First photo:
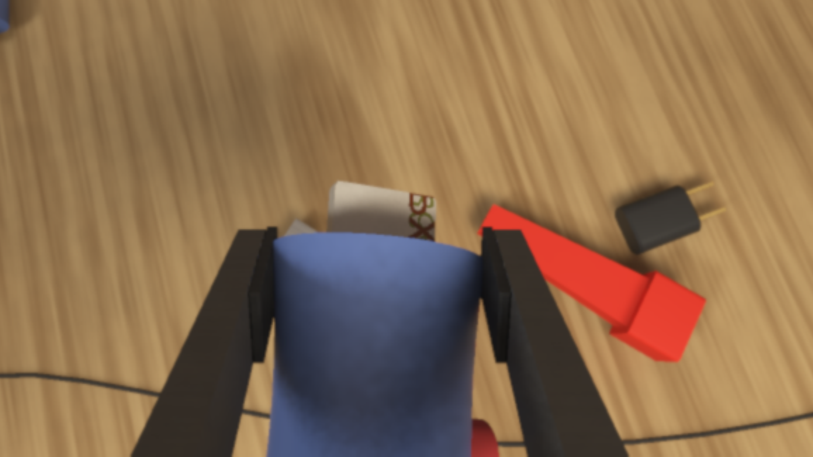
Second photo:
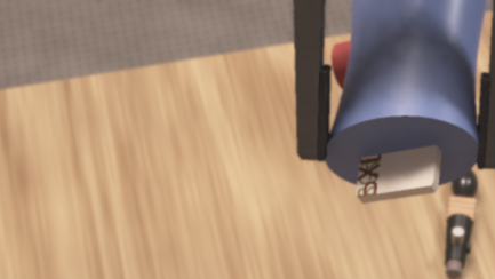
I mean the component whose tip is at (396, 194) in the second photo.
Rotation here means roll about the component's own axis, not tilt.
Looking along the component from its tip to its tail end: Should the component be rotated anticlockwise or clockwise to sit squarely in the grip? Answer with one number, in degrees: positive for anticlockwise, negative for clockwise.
-23
